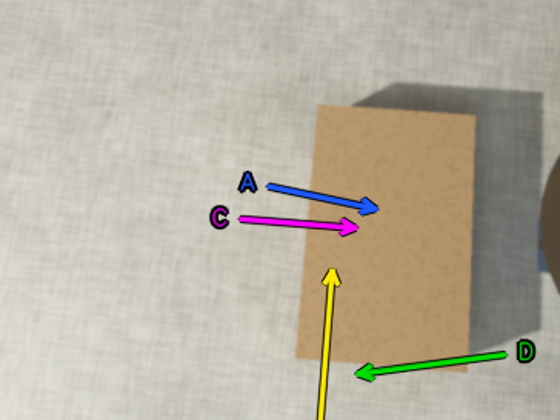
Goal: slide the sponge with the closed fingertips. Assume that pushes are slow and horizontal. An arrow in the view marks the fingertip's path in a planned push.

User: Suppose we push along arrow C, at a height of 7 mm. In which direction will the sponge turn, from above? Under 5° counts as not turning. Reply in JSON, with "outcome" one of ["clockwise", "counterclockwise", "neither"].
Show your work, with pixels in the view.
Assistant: The push goes from [241, 219] to [354, 227].
In the view, it goes mostly right.
The center of mass is at [386, 234].
The push's line passes through the center of mass.
Pushing right, through the center of mass, slides it with almost no turn.
Answer: {"outcome": "neither"}
